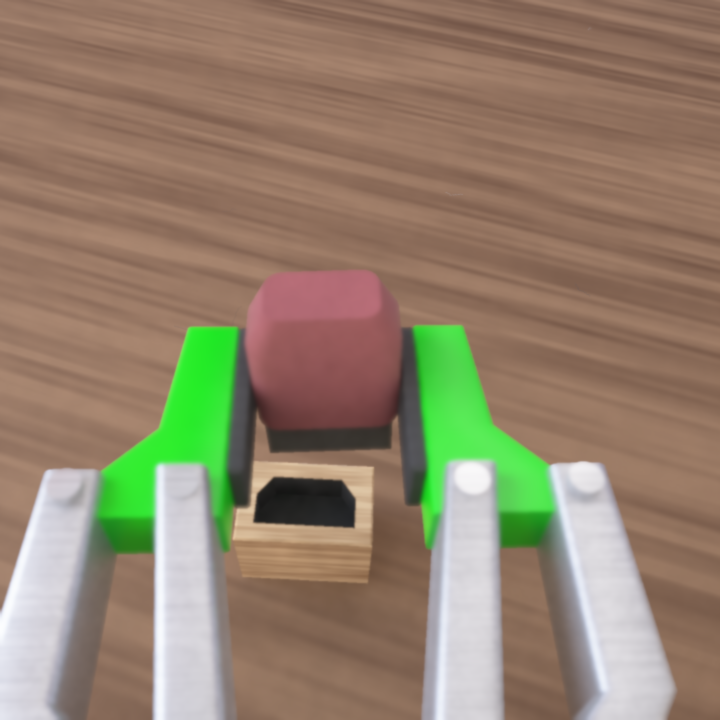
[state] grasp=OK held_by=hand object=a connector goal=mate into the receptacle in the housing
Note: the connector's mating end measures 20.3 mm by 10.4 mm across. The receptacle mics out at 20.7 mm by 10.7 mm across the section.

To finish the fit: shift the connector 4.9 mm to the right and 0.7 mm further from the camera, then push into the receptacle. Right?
Not yet. That move goes the wrong way. Tilt the connector's top 2 degrees to the right and 4 degrees nearer to the camera, pivoting on its leading end. Turn it 4 degrees clockwise, as seen from its top. Move the connector 4.9 mm to the left and 0.7 mm further from the camera. Then push it straight in.
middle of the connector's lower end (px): (330, 426)
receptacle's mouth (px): (305, 501)
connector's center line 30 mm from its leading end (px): (322, 303)
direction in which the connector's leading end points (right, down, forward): [0.02, 0.65, 0.76]
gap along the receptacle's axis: 30.5 mm
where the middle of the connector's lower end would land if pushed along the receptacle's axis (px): (330, 503)
